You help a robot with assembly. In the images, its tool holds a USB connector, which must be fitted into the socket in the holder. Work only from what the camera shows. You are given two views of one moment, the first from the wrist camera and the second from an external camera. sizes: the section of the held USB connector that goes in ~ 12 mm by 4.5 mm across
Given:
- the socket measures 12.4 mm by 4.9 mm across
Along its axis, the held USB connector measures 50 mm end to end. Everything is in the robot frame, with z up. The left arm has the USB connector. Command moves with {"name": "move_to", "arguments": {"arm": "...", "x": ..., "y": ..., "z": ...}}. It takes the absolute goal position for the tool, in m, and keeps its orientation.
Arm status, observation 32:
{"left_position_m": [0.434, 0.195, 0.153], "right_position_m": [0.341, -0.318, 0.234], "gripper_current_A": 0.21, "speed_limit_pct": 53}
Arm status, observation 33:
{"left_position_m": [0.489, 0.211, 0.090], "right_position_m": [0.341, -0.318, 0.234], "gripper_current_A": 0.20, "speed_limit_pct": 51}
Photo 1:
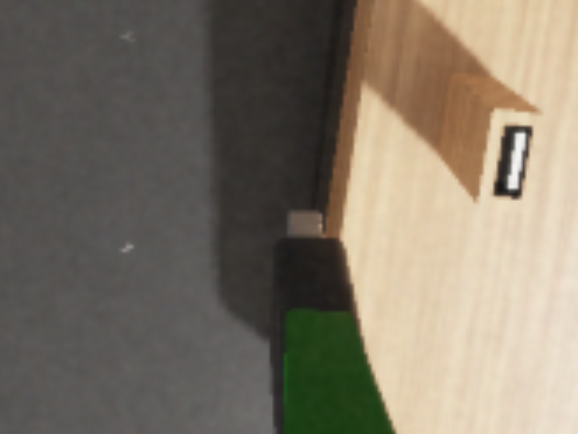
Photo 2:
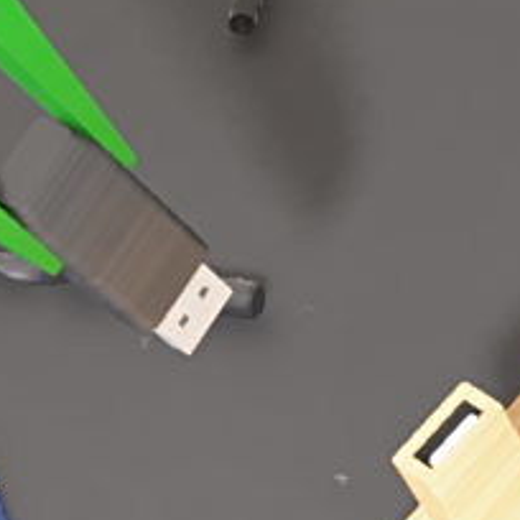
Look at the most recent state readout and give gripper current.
0.20 A

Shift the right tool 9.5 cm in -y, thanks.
{"name": "move_to", "arguments": {"arm": "right", "x": 0.341, "y": -0.413, "z": 0.234}}
